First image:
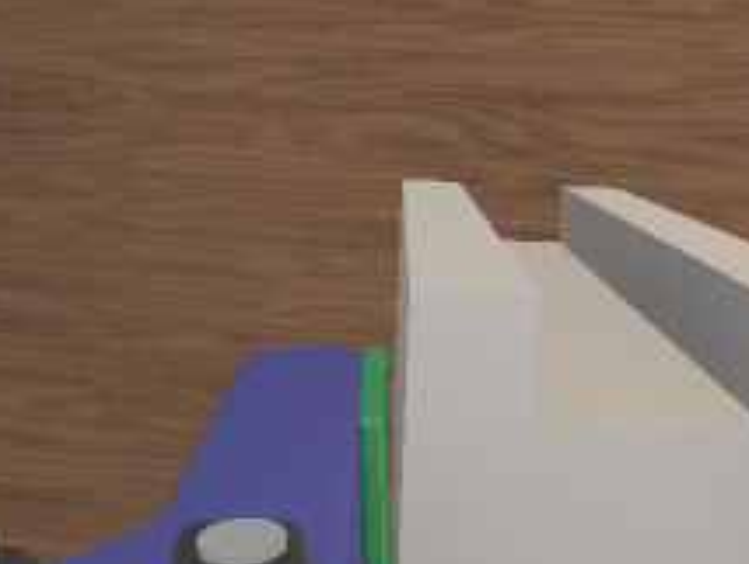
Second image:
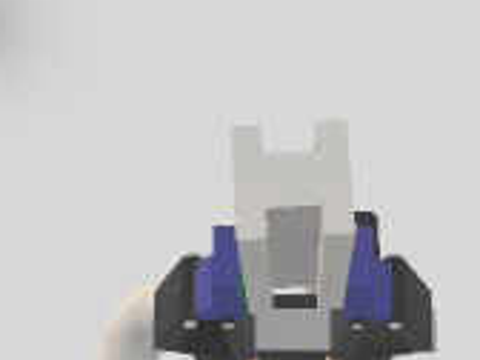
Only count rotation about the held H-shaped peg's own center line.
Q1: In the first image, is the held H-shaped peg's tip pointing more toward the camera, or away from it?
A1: away

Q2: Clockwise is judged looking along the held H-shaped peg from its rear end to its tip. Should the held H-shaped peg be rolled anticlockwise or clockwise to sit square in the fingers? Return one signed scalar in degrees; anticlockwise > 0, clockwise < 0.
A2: +4

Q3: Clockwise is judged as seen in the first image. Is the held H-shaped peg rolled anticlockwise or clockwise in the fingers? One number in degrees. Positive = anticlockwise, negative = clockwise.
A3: -4
